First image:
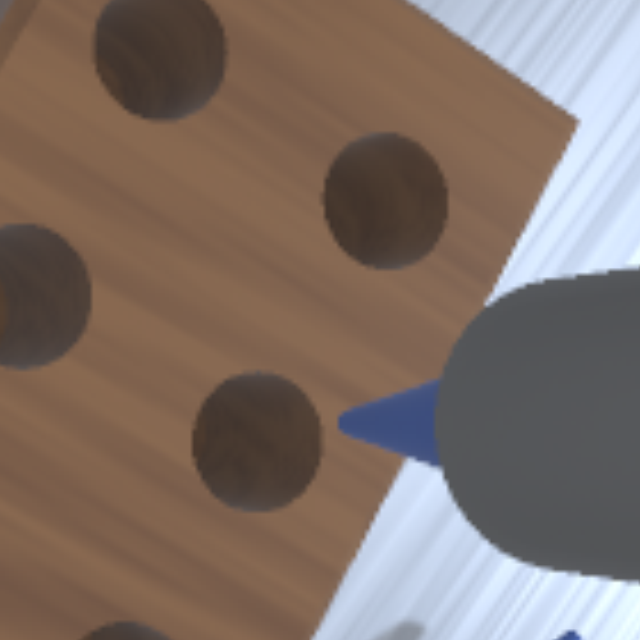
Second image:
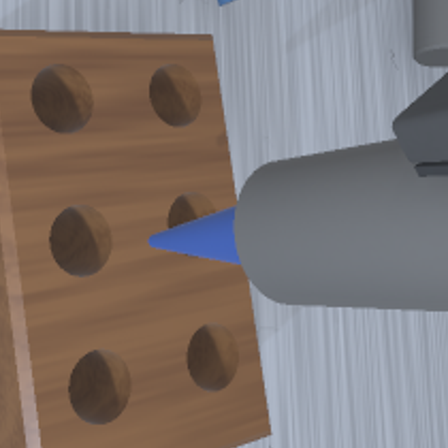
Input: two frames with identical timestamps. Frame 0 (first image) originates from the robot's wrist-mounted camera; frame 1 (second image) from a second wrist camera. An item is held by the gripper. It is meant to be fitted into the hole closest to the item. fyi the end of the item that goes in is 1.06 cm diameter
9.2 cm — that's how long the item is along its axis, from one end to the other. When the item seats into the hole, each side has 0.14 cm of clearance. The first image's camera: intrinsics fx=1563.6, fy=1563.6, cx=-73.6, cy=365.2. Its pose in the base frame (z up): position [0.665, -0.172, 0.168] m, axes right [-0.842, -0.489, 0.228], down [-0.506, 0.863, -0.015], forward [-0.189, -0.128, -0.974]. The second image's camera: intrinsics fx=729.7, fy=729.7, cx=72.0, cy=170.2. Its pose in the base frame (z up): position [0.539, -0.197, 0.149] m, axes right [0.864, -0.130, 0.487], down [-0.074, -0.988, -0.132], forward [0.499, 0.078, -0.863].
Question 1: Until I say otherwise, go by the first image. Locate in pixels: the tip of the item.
(349, 422)
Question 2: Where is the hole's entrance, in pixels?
(258, 442)
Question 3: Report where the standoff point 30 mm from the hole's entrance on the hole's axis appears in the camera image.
(430, 455)
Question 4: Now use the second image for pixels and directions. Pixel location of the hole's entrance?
(81, 240)
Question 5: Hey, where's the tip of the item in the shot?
(153, 241)
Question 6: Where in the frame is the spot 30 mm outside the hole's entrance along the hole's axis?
(181, 230)
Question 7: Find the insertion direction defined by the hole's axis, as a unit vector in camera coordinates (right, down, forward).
[-0.49, 0.13, 0.86]
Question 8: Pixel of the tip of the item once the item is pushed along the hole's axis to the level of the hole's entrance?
(92, 246)
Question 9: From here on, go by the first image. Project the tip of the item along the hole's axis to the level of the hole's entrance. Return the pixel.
(246, 418)
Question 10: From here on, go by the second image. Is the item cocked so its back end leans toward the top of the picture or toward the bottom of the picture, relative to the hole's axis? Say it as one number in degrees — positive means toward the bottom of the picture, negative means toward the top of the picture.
0.5
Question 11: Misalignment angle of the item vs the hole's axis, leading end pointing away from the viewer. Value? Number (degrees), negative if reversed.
-1.1
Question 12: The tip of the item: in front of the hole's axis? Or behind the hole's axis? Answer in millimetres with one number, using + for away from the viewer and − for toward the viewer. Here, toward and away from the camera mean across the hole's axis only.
2.2
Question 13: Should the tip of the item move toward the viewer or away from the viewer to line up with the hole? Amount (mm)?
2.2 mm toward
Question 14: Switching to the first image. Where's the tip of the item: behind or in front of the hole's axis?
In front
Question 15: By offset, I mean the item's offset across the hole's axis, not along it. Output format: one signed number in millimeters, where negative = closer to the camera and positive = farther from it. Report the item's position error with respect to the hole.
-1.3
